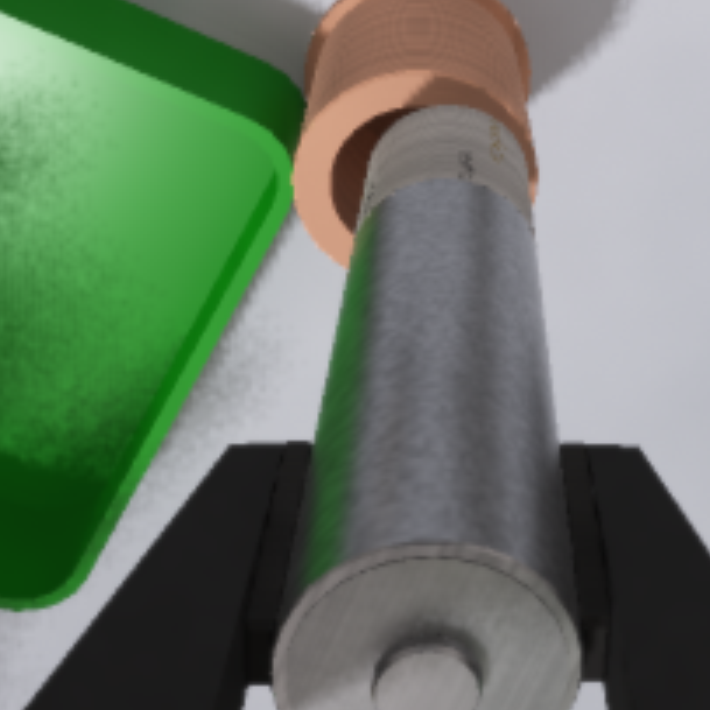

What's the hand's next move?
Swing the gripped cell's tail end 2 degrees to the right and 3 degrees further from the camera, pivoting on its leading end. Move the gripped cell 4 mm to the left and 3 mm further from the camera. Then guide it straight in.

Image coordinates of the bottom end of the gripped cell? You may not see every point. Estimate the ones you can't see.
(448, 177)

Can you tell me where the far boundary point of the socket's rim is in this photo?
(417, 257)

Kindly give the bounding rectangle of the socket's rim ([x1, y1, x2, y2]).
[329, 106, 502, 257]

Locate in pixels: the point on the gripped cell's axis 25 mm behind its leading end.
(443, 287)

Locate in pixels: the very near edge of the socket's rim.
(415, 106)

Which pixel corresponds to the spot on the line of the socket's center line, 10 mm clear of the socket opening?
(416, 225)

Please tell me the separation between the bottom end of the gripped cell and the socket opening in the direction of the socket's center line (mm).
4

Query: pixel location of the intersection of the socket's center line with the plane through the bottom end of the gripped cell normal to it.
(416, 200)

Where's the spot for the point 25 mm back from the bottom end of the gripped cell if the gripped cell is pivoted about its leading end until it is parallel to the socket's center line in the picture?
(452, 299)

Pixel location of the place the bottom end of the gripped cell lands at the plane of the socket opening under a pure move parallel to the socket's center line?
(447, 161)
